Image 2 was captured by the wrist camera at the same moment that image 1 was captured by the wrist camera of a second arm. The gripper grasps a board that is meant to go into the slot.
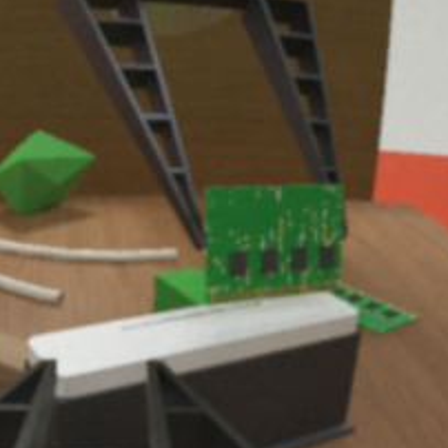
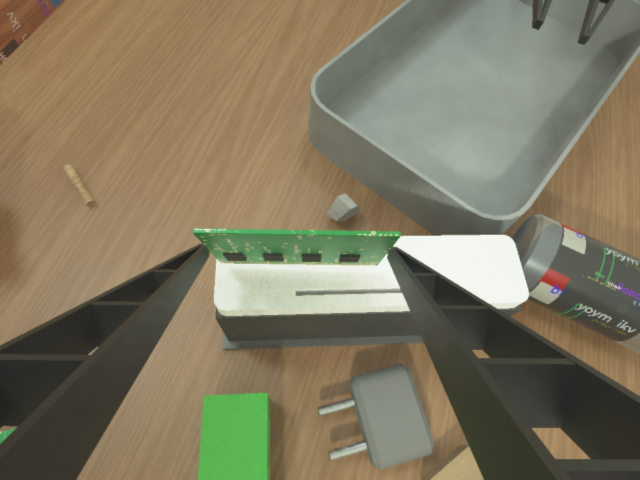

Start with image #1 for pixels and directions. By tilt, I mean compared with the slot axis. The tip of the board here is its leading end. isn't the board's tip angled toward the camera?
yes
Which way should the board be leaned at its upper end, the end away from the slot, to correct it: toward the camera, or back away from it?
Toward the camera
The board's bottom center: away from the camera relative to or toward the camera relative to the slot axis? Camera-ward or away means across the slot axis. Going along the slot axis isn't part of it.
Away
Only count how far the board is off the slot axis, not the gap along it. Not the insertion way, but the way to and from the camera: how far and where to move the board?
9 mm closer to the camera
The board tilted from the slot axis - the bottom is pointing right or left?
Right
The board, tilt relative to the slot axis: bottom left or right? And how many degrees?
4.1° right
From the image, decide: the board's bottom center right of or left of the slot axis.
Right
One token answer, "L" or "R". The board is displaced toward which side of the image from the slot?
R
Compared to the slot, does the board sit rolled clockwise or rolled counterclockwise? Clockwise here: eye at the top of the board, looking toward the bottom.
Clockwise
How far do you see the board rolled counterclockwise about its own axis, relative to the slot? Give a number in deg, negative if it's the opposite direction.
-2.7
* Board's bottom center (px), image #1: [276, 297]
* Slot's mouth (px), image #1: [196, 314]
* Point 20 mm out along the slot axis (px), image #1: [199, 265]
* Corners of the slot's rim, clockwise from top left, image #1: [121, 327], [260, 301], [263, 303], [124, 329]
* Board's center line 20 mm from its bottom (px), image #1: [277, 246]
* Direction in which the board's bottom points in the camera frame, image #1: [0.02, 0.96, 0.27]
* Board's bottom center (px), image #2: [299, 262]
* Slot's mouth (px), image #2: [373, 290]
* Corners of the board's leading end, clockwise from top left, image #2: [224, 259], [374, 261], [374, 265], [224, 263]
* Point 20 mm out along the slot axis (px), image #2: [383, 272]
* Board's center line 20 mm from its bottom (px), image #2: [298, 250]
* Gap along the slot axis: 6 mm
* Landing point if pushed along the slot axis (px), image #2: [299, 268]
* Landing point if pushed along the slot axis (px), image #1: [275, 312]
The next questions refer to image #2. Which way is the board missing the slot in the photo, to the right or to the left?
It's missing it to the left.
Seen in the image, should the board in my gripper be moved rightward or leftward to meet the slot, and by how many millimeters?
Rightward, 32 mm
